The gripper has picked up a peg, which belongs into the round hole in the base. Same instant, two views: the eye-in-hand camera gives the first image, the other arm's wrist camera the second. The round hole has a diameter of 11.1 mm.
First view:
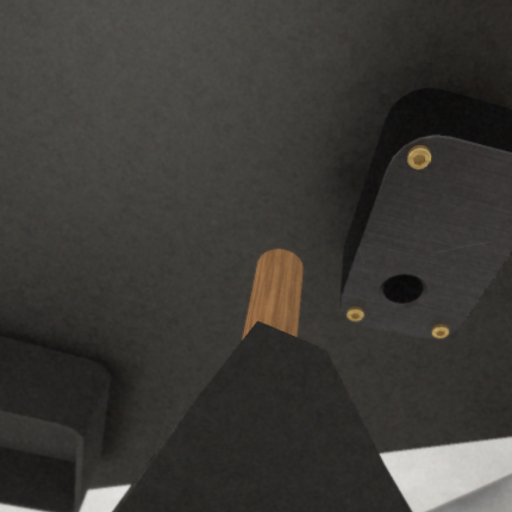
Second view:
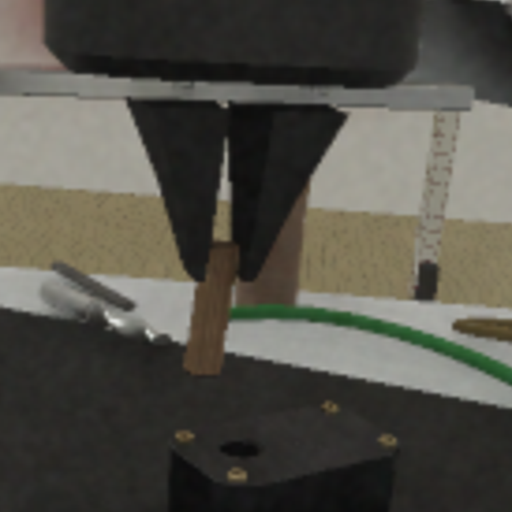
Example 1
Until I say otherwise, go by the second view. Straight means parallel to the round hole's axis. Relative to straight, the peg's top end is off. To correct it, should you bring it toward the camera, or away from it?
toward

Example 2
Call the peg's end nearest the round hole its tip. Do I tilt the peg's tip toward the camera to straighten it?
No.

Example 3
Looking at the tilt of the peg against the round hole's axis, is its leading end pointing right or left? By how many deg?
Left, 5.1°

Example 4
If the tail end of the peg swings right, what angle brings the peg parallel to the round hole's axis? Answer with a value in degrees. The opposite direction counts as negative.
-5.1

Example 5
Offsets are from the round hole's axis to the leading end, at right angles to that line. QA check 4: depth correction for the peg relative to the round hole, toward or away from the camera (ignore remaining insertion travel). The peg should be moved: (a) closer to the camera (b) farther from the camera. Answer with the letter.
a

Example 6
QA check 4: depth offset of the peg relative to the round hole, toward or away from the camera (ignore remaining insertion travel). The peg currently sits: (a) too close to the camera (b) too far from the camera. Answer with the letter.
b

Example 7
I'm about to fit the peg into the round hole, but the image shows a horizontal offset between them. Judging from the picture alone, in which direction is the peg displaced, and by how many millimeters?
Left, 12 mm.

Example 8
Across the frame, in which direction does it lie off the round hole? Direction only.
left
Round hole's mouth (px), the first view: (403, 292)
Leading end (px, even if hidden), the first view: (280, 266)
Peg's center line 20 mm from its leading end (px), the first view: (272, 324)
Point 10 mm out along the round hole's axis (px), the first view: (404, 319)
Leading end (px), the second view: (201, 371)
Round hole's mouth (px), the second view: (240, 446)
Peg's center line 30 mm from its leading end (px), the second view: (216, 272)
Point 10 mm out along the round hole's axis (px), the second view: (243, 412)
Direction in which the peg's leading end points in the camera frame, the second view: [-0.15, 0.90, 0.42]
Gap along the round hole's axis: 9 mm
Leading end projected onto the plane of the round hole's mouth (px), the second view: (200, 398)
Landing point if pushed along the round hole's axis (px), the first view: (284, 242)

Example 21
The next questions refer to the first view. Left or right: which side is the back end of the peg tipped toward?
Right

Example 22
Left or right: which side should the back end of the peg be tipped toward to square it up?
Left
